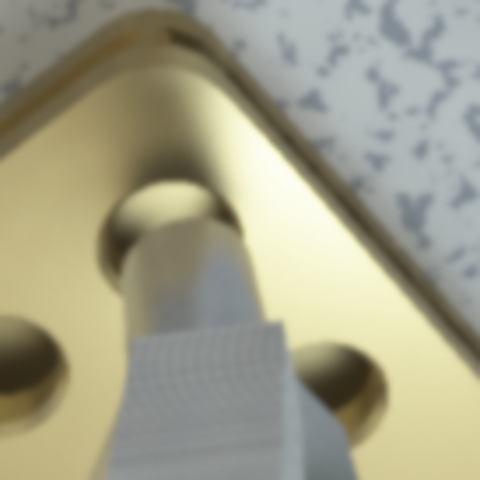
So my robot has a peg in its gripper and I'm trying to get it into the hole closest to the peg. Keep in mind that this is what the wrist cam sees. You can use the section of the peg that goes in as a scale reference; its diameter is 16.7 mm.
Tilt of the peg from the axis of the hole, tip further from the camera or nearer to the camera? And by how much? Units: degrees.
Further, 1°
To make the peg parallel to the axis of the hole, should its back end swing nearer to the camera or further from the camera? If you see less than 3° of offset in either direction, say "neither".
neither
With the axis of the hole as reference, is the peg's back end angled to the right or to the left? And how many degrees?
Right, 3°
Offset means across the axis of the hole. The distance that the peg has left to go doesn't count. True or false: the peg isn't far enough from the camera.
True
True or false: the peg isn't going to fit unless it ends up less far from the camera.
False
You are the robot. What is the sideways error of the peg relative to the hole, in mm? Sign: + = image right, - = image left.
+1.9 mm
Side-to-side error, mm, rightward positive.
1.9 mm
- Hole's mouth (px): [171, 246]
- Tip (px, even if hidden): [187, 270]
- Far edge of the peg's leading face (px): [189, 318]
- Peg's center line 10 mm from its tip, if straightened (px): [190, 322]
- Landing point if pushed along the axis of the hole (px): [185, 234]
